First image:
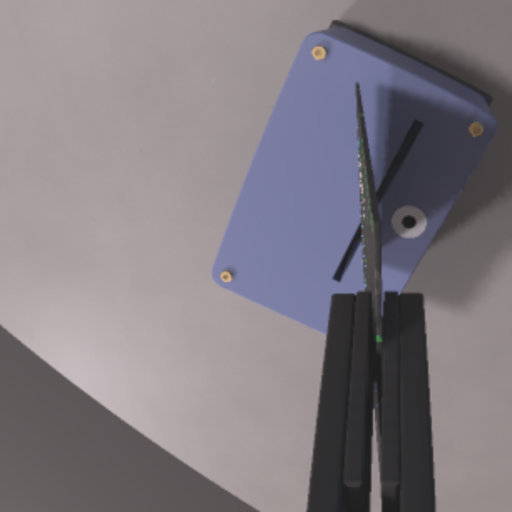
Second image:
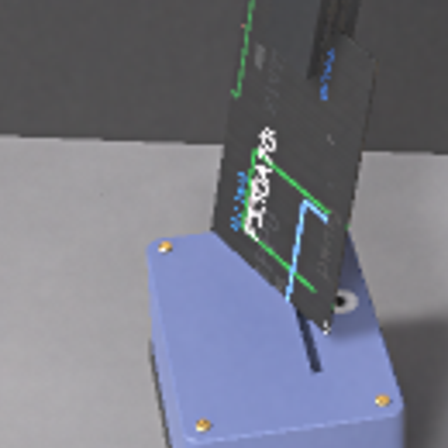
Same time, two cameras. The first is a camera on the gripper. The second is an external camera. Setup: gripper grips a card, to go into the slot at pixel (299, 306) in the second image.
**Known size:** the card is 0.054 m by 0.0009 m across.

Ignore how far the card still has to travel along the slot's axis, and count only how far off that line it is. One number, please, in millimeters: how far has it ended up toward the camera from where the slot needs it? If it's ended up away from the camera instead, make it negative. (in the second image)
-6.0 mm
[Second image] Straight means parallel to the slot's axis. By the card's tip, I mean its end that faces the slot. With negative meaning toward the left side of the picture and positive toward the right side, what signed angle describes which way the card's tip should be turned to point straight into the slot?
+9°
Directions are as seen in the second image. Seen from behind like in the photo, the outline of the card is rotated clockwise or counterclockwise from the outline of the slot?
counterclockwise
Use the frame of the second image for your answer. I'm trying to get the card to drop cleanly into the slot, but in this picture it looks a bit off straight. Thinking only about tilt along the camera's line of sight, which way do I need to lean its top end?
Toward the camera
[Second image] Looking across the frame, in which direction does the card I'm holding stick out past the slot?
To the left.
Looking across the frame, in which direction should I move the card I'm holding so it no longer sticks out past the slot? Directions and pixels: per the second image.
To the right.
